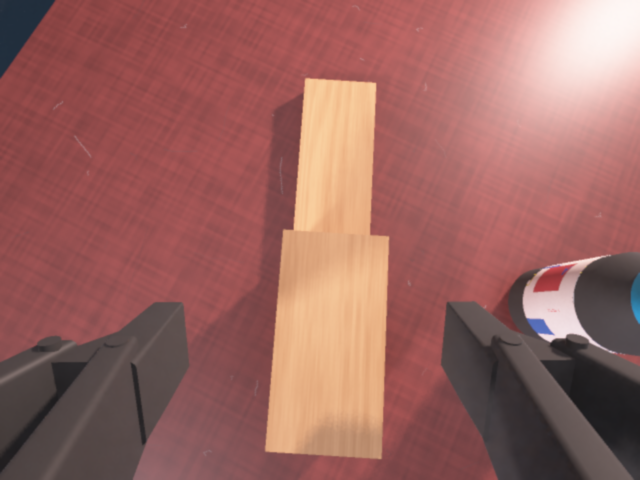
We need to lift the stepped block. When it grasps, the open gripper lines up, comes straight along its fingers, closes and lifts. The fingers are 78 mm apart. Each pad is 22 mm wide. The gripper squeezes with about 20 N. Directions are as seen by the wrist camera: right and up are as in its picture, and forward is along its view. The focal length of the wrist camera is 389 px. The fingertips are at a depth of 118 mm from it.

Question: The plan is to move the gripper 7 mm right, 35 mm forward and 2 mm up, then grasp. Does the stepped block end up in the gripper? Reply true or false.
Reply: true

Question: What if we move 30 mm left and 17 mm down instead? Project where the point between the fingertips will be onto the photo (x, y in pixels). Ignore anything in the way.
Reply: (217, 390)

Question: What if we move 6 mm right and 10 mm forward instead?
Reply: (334, 327)

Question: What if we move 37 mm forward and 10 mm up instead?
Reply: (316, 286)

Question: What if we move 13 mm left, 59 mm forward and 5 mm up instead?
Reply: (287, 292)

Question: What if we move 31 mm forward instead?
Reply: (316, 315)

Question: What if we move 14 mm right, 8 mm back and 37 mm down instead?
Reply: (363, 473)

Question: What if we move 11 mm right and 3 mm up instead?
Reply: (350, 323)

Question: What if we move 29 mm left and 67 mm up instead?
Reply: (219, 113)
